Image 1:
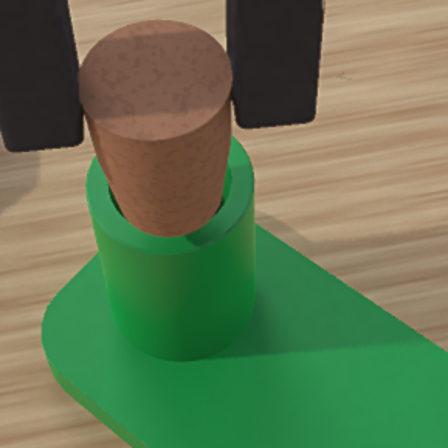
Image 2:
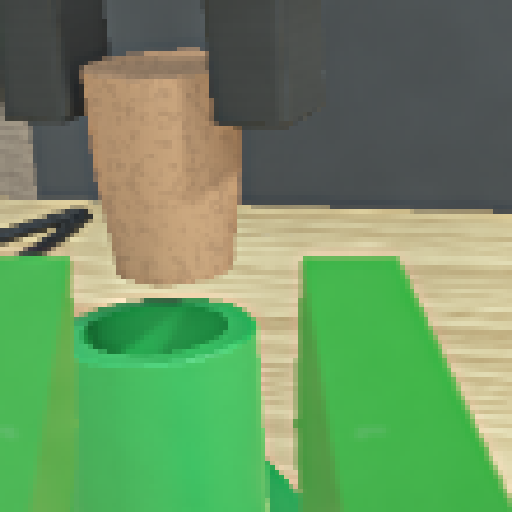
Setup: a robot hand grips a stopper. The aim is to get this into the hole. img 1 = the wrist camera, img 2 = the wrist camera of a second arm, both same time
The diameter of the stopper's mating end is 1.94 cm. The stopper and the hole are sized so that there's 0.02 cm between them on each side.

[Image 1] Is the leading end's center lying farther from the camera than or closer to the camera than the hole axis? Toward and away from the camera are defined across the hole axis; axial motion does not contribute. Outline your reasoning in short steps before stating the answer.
Image 1: leading end at (169, 192), hole at (169, 180)
Image 2: leading end at (175, 267), hole at (155, 328)
Let g be the gap along the axis, d the offset away from image 1's camera, and s the offset to the right in image 1
s ≈ -0.2 mm
In image 1 it looks -1.8 mm out along the axis: 0.57 g + 0.82 d = -1.8
In image 2 it looks 8.1 mm out along the axis: 0.94 g - 0.29 d + 0.16 s = 8.1
Solving: g = 6.6 mm, d = -6.8 mm
So: closer
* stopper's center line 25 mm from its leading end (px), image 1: (156, 88)
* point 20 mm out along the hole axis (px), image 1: (160, 102)
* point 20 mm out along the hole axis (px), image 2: (142, 182)
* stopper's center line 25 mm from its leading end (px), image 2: (162, 82)
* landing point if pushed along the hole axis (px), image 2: (179, 312)
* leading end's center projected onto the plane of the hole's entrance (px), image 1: (172, 215)

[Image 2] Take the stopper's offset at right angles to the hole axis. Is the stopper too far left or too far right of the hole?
right

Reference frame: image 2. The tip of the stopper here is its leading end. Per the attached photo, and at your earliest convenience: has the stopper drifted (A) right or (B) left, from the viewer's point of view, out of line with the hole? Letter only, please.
A

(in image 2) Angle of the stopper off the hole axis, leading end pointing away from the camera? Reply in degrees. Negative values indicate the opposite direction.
0
